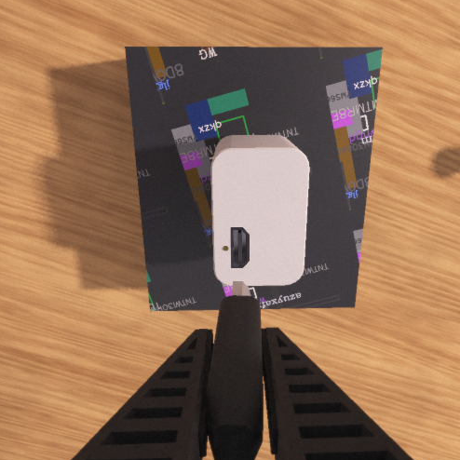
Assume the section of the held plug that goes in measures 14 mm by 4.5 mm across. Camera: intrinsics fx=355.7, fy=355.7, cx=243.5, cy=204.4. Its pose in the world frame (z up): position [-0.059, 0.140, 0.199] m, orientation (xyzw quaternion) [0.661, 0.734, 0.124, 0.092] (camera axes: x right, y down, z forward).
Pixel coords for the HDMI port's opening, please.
[240, 248]
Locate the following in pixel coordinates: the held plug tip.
[241, 303]
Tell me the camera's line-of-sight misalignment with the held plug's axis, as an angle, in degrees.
33
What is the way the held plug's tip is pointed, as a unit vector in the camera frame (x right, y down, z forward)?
[0.02, -0.30, 0.95]
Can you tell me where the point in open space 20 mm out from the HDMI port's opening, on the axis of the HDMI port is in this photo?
[241, 274]
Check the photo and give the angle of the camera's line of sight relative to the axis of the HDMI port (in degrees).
25
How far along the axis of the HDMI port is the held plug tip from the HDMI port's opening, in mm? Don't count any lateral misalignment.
34.2 mm
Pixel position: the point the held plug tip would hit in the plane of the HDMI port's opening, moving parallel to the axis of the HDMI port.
[239, 251]
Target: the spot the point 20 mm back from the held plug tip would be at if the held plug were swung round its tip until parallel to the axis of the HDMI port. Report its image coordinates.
[243, 352]
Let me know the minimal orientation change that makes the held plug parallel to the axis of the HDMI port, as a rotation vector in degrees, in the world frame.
[-3, 0, 0]
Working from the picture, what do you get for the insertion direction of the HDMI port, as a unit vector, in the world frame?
[0.00, 0.00, -1.00]
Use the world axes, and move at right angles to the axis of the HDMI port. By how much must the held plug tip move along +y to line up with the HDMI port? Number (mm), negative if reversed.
0.2
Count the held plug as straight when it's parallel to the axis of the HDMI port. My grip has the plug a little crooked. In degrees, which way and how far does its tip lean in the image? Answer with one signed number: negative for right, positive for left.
-3°
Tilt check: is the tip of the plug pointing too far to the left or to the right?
right
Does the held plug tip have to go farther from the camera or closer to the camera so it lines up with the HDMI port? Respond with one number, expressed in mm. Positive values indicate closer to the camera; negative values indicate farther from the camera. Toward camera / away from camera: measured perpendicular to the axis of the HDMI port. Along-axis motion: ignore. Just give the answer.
1.2
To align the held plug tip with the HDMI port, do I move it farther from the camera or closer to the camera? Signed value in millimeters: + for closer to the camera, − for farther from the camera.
1.2
